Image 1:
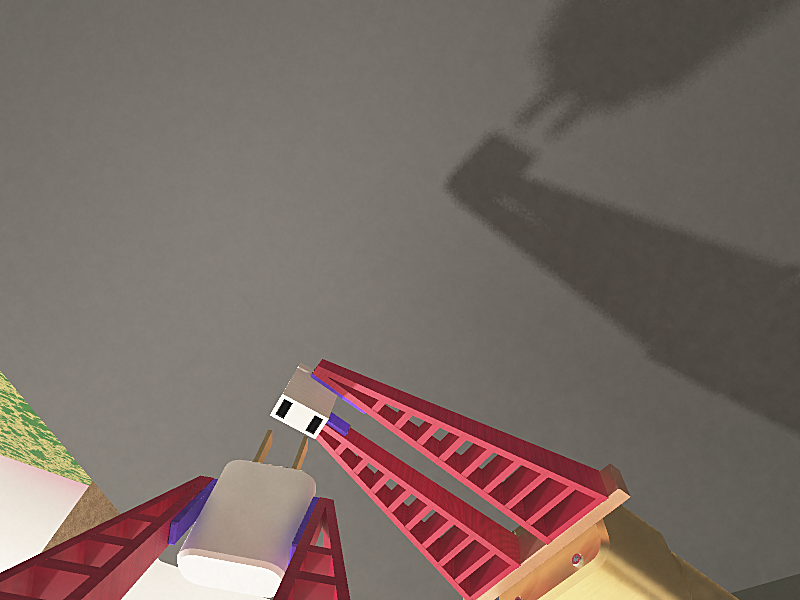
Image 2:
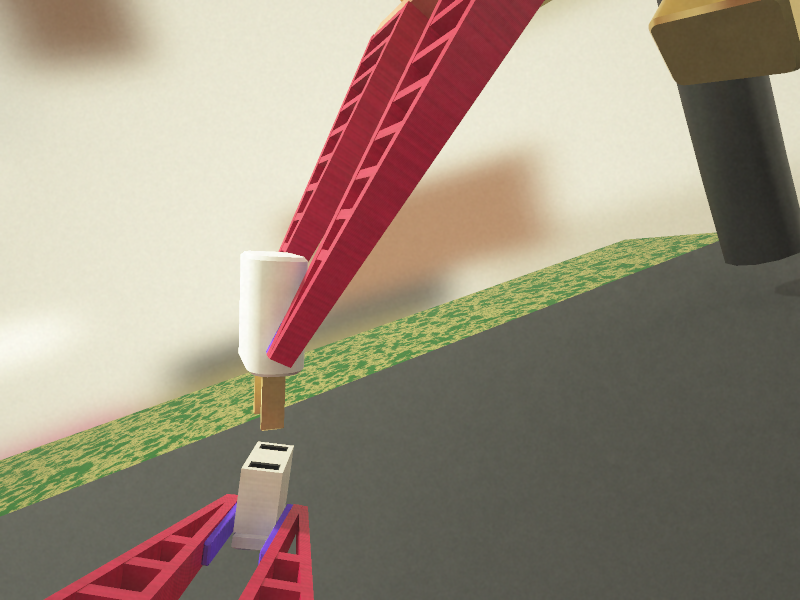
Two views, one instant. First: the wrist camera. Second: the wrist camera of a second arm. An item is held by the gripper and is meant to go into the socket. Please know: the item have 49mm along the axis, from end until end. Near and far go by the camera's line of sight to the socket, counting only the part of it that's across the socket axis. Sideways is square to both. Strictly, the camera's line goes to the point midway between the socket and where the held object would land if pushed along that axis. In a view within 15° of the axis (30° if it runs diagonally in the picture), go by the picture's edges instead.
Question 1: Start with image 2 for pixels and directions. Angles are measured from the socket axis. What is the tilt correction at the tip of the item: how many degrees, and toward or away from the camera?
2° toward the camera
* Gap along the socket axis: 0.0106 m
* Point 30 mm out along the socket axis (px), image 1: (270, 475)
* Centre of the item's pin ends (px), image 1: (288, 439)
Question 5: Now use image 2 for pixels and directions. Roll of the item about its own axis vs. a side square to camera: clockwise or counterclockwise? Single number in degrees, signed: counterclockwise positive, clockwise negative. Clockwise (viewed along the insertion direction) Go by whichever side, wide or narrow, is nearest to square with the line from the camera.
+10
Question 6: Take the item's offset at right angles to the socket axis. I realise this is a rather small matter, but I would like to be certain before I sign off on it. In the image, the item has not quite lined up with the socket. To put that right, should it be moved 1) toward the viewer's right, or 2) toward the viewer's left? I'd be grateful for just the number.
1
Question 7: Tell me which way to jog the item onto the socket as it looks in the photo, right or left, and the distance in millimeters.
Right, 1.7 millimeters
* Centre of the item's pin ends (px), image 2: (268, 420)
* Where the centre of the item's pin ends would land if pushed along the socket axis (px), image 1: (297, 420)
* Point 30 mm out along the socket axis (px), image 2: (282, 357)
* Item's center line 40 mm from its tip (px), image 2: (272, 285)
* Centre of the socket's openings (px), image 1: (299, 417)
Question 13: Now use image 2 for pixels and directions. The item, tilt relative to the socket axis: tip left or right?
Right
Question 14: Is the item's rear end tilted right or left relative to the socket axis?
Left
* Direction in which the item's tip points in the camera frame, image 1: [0.10, -0.47, 0.88]
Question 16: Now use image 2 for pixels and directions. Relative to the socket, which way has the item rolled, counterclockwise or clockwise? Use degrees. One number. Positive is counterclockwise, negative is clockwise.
+22
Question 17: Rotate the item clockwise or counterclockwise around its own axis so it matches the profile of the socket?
Clockwise
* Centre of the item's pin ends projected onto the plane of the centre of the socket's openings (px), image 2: (263, 455)
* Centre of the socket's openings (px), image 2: (269, 456)
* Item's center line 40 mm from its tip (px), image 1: (243, 544)
